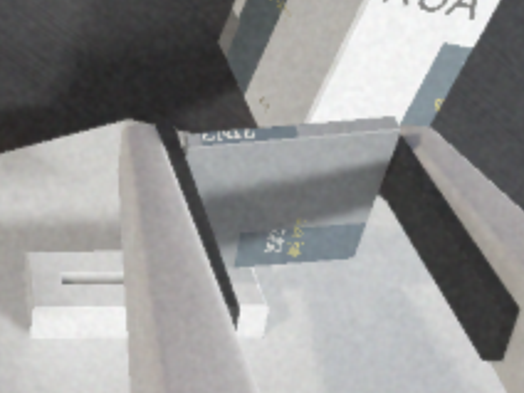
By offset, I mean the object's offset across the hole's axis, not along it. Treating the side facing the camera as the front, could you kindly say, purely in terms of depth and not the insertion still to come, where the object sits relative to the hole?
In front of it
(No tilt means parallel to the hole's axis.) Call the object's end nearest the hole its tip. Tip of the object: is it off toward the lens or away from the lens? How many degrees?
Away from the lens, 21.6°
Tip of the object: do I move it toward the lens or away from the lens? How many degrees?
Toward the lens, 21.6°
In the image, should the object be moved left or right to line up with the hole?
Left
